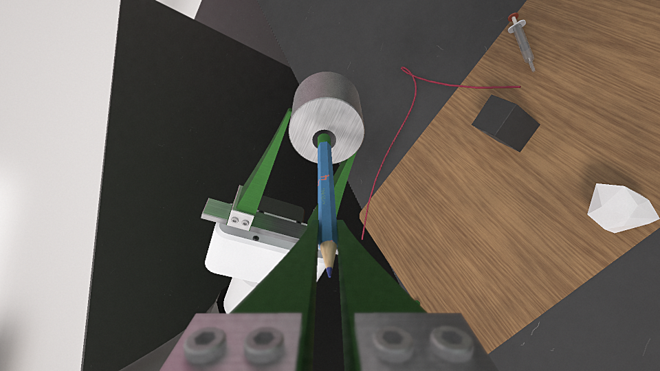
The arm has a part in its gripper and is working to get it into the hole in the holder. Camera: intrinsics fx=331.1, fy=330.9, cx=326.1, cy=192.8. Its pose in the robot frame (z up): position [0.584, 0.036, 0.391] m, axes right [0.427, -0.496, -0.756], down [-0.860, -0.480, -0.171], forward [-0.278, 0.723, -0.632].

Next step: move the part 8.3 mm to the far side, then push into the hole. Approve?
Yes. It's already straight, so go ahead.
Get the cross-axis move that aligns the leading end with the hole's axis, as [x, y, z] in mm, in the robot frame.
[-6.9, 0.8, -4.5]
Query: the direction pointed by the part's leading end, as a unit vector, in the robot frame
[0.31, 0.88, -0.37]
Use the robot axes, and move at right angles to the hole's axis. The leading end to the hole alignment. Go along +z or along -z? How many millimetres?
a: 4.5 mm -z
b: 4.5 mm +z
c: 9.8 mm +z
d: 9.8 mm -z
a
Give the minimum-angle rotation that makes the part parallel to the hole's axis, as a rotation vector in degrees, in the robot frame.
[0, -1, -2]
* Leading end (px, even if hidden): (324, 138)
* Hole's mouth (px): (324, 140)
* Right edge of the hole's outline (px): (336, 140)
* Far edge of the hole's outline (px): (324, 150)
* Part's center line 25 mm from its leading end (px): (324, 161)
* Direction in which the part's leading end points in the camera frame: [-0.03, -0.62, 0.78]
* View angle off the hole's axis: 31 degrees
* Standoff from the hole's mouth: 11.7 mm
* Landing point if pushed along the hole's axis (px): (324, 128)
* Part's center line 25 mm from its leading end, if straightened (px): (323, 163)
